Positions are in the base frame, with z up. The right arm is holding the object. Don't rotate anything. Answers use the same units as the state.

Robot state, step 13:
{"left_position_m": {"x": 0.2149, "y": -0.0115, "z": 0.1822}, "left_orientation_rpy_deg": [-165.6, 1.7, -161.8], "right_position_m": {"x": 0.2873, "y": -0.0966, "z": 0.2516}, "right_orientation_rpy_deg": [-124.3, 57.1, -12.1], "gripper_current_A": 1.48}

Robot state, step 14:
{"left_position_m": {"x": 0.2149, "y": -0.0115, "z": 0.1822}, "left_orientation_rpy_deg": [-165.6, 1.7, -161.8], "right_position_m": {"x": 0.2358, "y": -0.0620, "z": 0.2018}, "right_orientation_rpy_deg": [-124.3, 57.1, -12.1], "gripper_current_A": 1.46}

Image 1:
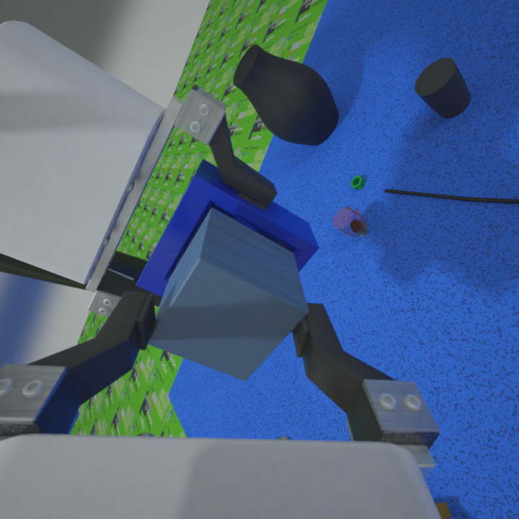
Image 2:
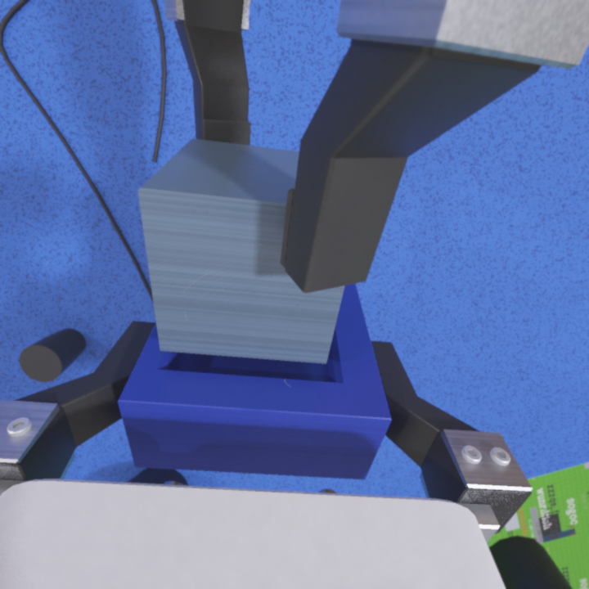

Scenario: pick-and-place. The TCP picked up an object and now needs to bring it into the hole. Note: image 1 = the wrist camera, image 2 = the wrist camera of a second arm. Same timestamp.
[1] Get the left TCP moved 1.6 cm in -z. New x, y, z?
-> {"x": 0.2149, "y": -0.0115, "z": 0.1662}
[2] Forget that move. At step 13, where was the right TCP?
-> {"x": 0.2873, "y": -0.0966, "z": 0.2516}
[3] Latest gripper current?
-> 1.46 A
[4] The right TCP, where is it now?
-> {"x": 0.2358, "y": -0.0620, "z": 0.2018}
